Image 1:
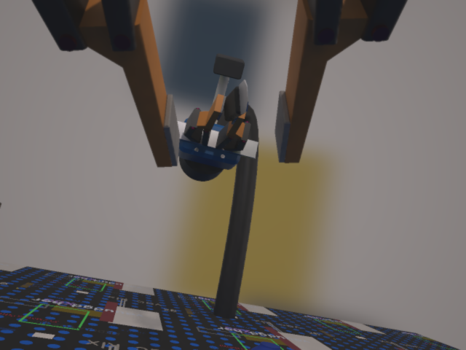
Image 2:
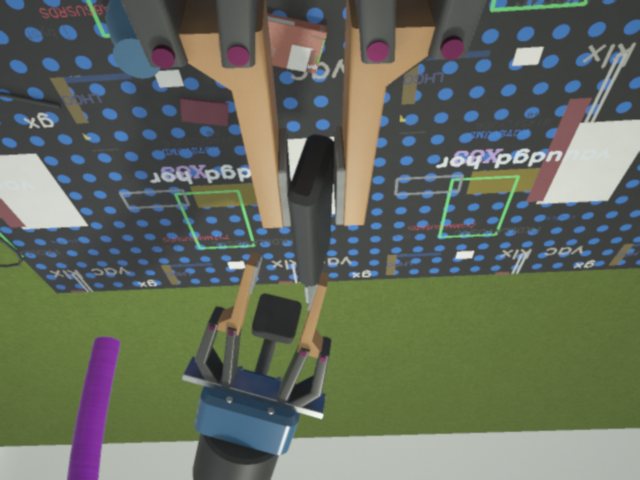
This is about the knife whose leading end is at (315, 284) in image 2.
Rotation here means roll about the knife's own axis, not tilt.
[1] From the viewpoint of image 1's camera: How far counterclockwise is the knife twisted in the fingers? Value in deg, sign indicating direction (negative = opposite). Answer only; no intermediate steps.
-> 18

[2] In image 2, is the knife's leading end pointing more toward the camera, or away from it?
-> Away

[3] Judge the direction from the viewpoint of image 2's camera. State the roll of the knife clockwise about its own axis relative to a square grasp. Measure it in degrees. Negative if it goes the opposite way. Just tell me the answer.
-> 18
